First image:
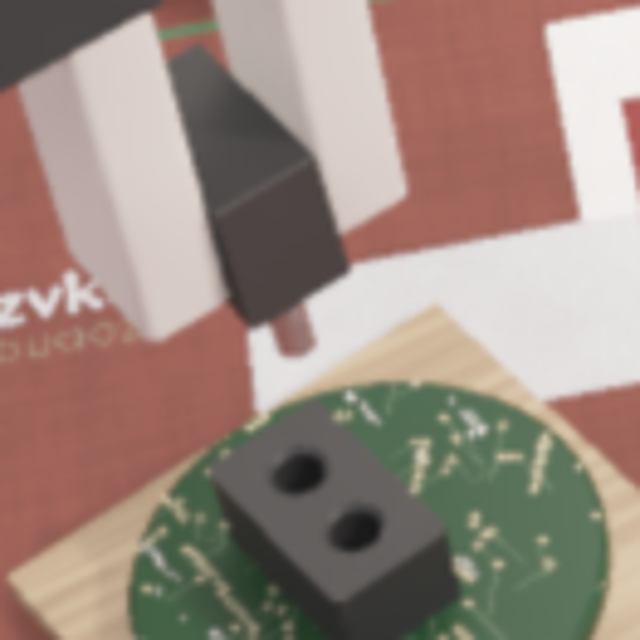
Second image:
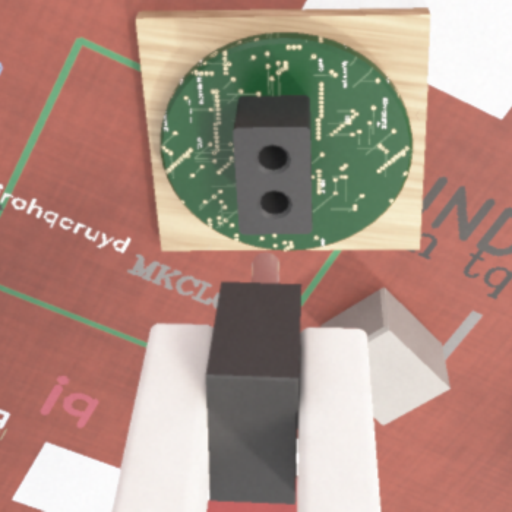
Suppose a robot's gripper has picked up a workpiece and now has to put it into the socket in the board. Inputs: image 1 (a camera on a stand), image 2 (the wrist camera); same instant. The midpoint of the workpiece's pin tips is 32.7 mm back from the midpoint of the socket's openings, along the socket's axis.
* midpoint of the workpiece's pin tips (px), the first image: (269, 316)
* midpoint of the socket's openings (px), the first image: (326, 498)
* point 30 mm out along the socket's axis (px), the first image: (279, 337)
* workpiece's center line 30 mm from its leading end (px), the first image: (208, 132)
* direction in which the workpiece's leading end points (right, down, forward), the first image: [0.10, 0.68, 0.73]
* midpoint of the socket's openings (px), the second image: (273, 182)
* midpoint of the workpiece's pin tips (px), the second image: (265, 290)
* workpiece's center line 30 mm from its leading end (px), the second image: (252, 437)
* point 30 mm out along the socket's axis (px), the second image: (266, 283)
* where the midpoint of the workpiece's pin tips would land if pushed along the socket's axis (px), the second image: (273, 178)
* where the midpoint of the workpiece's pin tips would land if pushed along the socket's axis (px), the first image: (320, 493)

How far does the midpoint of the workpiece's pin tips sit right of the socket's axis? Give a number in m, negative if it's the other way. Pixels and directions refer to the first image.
0.000

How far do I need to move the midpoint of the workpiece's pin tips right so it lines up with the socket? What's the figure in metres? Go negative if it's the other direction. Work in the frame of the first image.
0.000

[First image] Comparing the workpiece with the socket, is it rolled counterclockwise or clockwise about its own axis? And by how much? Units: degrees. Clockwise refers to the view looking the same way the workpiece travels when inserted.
clockwise, 2.2°

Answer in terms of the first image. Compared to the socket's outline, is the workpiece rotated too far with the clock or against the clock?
with

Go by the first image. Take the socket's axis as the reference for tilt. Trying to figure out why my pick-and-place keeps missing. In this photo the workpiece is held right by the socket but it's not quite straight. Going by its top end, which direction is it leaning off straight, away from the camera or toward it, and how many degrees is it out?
Away from the camera, 1.8°

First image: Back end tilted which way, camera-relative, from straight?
Away from the camera.

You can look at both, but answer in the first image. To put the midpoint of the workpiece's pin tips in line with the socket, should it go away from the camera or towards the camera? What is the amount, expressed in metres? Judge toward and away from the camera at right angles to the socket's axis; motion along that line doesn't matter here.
towards, 0.001 m

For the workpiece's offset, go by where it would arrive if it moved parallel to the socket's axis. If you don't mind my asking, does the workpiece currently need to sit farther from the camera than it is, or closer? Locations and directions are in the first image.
closer
